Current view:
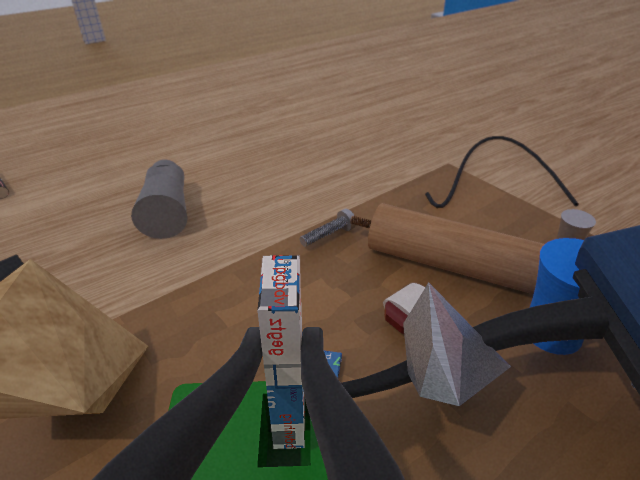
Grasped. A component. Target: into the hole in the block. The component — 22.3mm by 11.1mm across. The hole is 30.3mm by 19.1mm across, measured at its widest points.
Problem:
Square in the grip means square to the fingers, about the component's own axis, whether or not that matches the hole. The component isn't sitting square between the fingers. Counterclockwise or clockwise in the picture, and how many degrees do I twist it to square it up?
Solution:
Clockwise, 2°
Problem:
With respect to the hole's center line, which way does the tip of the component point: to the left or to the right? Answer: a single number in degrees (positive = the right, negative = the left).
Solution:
-1
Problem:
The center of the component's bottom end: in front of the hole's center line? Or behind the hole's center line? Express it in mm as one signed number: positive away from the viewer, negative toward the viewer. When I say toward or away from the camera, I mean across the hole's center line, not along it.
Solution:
0.5
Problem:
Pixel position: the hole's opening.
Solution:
x=285, y=427
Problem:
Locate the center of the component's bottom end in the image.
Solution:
x=289, y=421
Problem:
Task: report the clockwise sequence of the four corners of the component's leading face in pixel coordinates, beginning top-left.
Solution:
x=278, y=397, x=302, y=396, x=302, y=447, x=275, y=447
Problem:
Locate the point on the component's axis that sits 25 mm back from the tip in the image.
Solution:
x=287, y=381
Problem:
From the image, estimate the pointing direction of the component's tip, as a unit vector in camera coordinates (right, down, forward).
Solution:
[0.00, 0.78, 0.62]
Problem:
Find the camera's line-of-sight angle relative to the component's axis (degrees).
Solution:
31
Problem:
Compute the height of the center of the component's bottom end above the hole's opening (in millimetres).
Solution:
3.0
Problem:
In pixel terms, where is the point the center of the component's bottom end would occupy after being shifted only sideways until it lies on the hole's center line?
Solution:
x=284, y=422
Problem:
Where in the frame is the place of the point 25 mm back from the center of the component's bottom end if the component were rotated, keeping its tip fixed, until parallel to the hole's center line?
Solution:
x=286, y=381
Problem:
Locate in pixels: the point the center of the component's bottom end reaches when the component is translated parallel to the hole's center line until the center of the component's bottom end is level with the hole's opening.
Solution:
x=290, y=425
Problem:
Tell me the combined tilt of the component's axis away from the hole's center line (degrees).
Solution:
1
